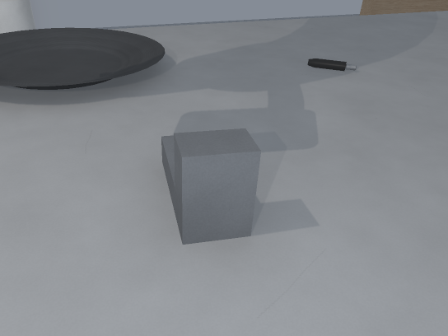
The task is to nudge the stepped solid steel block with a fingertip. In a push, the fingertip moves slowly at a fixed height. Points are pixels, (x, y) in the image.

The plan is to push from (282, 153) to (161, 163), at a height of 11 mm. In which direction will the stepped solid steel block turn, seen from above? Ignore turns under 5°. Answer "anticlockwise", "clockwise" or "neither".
anticlockwise
